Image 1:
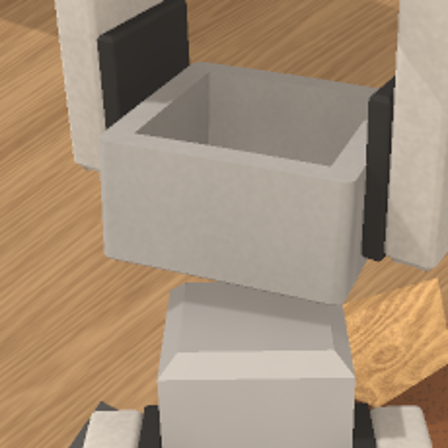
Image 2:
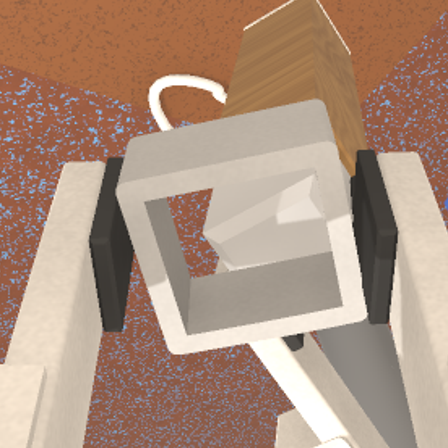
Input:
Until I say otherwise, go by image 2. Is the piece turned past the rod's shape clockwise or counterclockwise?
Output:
clockwise

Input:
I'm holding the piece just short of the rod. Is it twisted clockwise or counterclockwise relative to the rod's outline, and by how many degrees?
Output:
Clockwise, 20 degrees.

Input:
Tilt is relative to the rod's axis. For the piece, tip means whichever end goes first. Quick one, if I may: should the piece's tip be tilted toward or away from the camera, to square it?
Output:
Away

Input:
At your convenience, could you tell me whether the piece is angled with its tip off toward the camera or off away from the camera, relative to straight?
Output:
Toward

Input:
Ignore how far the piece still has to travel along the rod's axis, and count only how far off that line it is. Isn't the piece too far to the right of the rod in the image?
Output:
No

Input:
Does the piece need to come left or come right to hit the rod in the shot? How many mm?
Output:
Right, 7 mm

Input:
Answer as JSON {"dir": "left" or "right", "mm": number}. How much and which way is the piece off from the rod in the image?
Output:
{"dir": "left", "mm": 7}

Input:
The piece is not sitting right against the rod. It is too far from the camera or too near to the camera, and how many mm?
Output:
Too near to the camera, by 11 mm.

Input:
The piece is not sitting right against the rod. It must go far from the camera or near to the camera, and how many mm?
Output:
Far from the camera, by 11 mm.

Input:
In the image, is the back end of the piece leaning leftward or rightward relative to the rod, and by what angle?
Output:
Rightward, 5°

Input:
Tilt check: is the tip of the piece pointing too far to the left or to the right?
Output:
left

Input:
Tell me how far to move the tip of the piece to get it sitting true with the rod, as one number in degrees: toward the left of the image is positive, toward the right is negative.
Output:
-5°

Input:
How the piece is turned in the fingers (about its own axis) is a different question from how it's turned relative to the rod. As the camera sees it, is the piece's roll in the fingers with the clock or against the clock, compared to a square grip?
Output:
against the clock

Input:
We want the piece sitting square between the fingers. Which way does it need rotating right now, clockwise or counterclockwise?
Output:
It needs rotating clockwise, by 11°.

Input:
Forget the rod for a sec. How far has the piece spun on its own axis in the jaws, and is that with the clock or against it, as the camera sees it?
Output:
11 degrees against the clock
